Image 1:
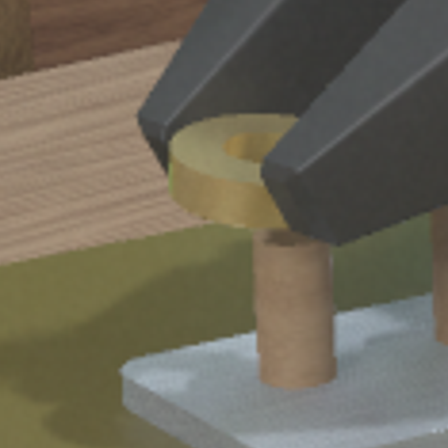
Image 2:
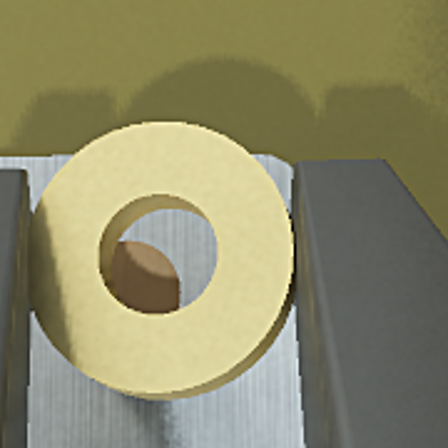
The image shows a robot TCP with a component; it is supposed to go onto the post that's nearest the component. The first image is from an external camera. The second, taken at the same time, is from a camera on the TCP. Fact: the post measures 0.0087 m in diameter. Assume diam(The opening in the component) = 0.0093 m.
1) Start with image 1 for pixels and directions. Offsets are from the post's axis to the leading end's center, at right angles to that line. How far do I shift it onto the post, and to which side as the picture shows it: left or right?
3 mm to the right

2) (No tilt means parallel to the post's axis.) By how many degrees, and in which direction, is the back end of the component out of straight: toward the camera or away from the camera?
8°, toward the camera

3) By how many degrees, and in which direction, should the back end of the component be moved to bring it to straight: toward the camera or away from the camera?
8°, away from the camera
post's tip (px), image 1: [291, 235]
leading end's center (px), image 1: [263, 193]
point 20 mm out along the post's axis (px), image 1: [283, 58]
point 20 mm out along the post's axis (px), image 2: [121, 246]
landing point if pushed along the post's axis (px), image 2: [169, 275]
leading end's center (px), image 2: [169, 266]
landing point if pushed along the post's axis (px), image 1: [265, 230]
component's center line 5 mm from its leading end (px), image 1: [265, 151]
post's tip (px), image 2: [127, 293]

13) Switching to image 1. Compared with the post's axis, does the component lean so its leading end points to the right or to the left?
left

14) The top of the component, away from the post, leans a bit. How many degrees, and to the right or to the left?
5° to the right

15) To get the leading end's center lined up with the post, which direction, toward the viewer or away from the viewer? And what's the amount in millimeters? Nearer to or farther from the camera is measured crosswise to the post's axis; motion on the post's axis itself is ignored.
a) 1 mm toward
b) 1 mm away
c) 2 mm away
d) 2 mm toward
d

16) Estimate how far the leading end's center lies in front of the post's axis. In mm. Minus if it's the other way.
-2
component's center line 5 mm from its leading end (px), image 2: [158, 254]
